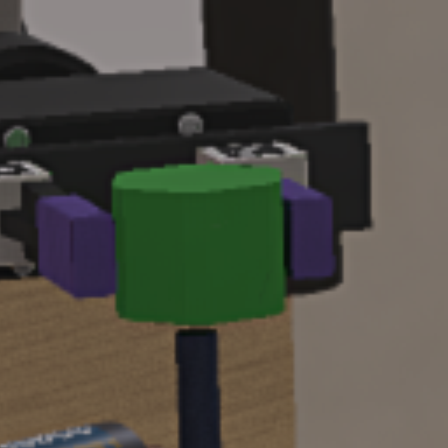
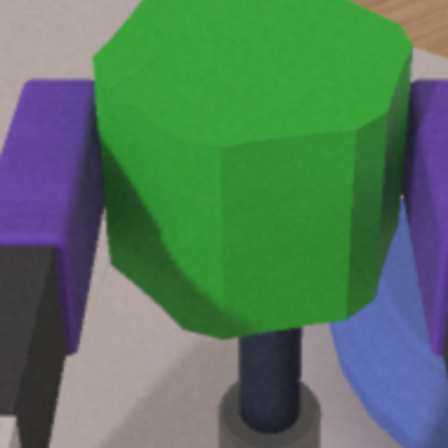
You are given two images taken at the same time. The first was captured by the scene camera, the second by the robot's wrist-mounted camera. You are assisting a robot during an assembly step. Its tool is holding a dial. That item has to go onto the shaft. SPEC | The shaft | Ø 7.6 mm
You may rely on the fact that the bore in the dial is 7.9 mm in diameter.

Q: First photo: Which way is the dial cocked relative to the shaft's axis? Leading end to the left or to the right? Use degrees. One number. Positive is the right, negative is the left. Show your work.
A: Leading end at (201, 308)
20 mm back along its center line: (197, 196)
If it were straight, that would be at (197, 196)
The difference has a component of 0.0 px to the right
At about 5.72 px/mm, that's 0.0 / 5.72 = 0.0 mm
Its tail end leans asin(0.0 / 20) = 0° that way
Answer: 0
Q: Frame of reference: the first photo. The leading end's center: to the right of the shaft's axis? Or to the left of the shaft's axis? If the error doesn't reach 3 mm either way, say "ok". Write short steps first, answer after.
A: Leading end at (201, 308), shaft at (196, 331)
Gap along the axis ≈ 3.5 mm
Pushed straight on, it lands at (202, 328)
Its miss has a component of 6.2 px to the right
Scale that way ≈ 5.69 px/mm
Offset = 6.2 / 5.69 = 1.1 mm
Answer: ok
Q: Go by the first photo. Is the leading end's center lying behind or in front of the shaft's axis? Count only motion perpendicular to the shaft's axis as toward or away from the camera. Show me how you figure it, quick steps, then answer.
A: The first photo: leading end at (201, 308), shaft at (196, 331)
The second photo: leading end at (254, 233), shaft at (271, 241)
Let g be the gap along the axis, d the offset away from the first photo's camera, and s the offset to the right in the first photo
s ≈ 1.1 mm
In the first photo it looks 4.0 mm out along the axis: 0.98 g + 0.19 d = 4.0
In the second photo it looks 0.9 mm out along the axis: 0.75 g - 0.64 d + 0.17 s = 0.9
Solving: g = 3.5 mm, d = 3.0 mm
Answer: behind
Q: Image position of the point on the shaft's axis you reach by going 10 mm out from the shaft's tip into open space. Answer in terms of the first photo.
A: (194, 275)
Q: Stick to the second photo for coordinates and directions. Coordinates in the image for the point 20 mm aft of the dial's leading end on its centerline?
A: (254, 78)
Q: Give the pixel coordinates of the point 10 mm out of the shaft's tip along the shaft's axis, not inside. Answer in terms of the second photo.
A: (271, 170)
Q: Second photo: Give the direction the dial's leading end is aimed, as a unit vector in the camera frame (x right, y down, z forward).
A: [0.00, 0.88, 0.47]
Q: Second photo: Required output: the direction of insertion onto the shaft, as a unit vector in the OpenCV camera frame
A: [0.00, 0.88, 0.47]
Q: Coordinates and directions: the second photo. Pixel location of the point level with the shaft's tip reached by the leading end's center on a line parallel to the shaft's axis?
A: (254, 257)
